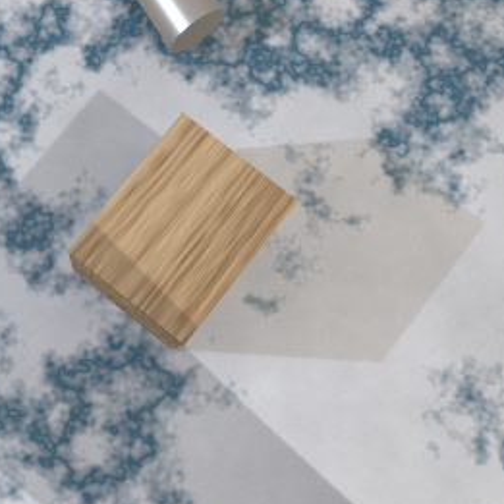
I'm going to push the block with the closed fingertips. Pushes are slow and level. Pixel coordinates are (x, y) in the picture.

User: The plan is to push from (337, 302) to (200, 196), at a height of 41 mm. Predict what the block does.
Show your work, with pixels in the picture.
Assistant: In the picture, it goes mostly left.
The center of mass is at (176, 239). Projected to the push's height, it's at (180, 231).
The push's line passes above the center of mass.
Pushing left, above the center of mass, turns it counterclockwise.
Answer: It slides, and turns counterclockwise by about 40° (seen from above).
